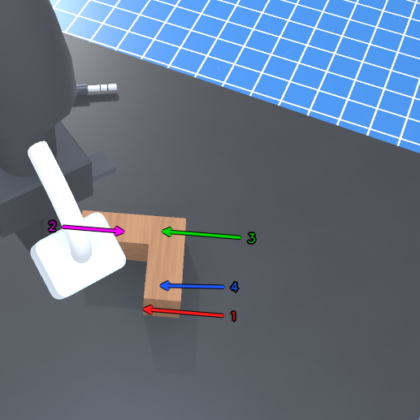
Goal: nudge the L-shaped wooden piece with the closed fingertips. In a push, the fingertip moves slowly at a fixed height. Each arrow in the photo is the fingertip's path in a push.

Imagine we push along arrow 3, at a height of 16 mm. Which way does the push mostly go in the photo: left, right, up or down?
left

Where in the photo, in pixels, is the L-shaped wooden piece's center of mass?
(143, 253)

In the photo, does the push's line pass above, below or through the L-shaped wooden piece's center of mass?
Above it

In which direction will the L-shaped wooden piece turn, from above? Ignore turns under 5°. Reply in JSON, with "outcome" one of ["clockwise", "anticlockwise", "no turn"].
{"outcome": "anticlockwise"}
